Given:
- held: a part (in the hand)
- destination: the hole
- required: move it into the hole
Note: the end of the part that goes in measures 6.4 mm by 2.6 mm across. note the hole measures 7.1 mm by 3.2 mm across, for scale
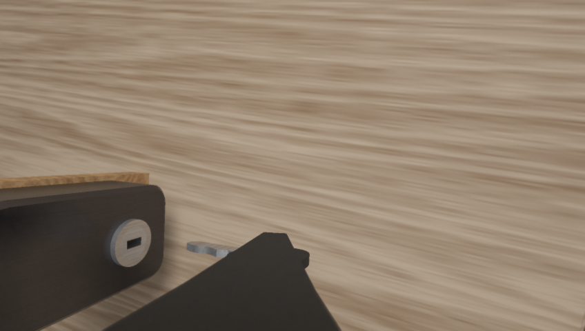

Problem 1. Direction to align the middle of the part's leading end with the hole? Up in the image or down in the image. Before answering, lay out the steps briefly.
Leading end at [188, 245], hole at [134, 242]
Gap along the axis ≈ 22.3 mm
Pushed straight in, it lands at [139, 237]
Its miss has a component of 6.8 px up in the image
Scale that way ≈ 2.75 px/mm
Offset = 6.8 / 2.75 = 2.5 mm
So: Down
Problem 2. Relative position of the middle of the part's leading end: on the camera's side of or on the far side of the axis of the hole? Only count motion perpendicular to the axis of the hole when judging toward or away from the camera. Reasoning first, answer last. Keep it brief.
Leading end at [188, 245], hole at [134, 242]
Gap along the axis ≈ 22.3 mm
Pushed straight in, it lands at [139, 237]
Its miss has a component of 3.3 px away from the camera
Scale that way ≈ 1.87 px/mm
Offset = 3.3 / 1.87 = 1.8 mm
So: Far side
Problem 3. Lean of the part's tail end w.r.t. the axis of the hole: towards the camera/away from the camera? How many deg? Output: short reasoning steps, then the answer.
Leading end at [188, 245]
10 mm back along its center line: [211, 249]
If it were straight, that would be at [212, 249]
The difference has a component of 0.8 px towards the camera
At about 1.43 px/mm, that's 0.8 / 1.43 = 0.6 mm
Its tail end leans asin(0.6 / 10) = 3° that way, so its leading end points away from the camera
So: Towards, 3 deg
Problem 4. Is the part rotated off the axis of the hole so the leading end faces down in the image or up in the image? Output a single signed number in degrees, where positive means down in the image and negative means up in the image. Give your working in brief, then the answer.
Leading end at [188, 245]
10 mm back along its center line: [211, 249]
If it were straight, that would be at [212, 249]
The difference has a component of 0.0 px up in the image
At about 2.95 px/mm, that's 0.0 / 2.95 = 0.0 mm
Its tail end leans asin(0.0 / 10) = 0° that way
So: 0
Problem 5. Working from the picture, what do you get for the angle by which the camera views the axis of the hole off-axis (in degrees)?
48 deg
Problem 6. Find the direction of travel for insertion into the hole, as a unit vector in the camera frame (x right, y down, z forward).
[-0.94, -0.07, 0.32]
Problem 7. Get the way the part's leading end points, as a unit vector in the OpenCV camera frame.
[-0.93, -0.05, 0.37]
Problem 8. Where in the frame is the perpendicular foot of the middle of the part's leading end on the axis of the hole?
[183, 252]
